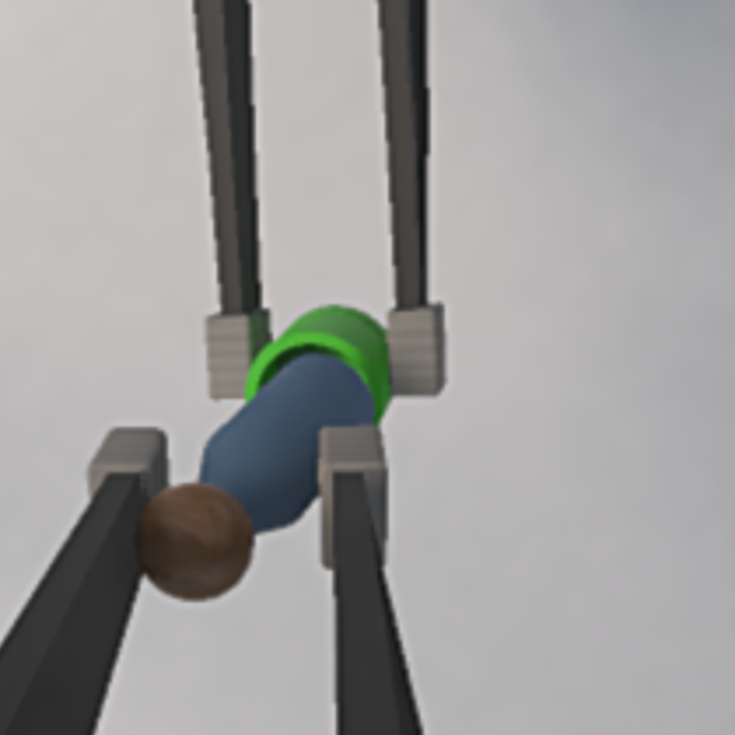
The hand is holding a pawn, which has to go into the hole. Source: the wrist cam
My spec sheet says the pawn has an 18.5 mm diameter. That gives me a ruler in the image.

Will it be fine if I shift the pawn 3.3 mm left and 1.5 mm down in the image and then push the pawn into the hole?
No. Swing the pawn's tail end 11.0° right and 8.2° up in the image, pivoting on its leading end. Then make that move, and slide it straight in.
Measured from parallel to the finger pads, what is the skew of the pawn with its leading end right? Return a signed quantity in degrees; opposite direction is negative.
+22.6
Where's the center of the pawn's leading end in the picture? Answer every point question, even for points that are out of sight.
(325, 402)
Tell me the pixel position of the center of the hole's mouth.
(313, 400)
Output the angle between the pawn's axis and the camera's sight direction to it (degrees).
34.1°
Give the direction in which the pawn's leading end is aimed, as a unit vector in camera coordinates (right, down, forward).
[0.39, -0.33, 0.86]
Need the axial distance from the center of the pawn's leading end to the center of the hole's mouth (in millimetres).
5.2 mm
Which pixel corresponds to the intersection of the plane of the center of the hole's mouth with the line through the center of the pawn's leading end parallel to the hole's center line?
(331, 394)
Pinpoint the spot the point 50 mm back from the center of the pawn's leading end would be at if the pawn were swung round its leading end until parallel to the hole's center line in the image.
(247, 517)
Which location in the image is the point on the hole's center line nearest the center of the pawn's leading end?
(306, 409)
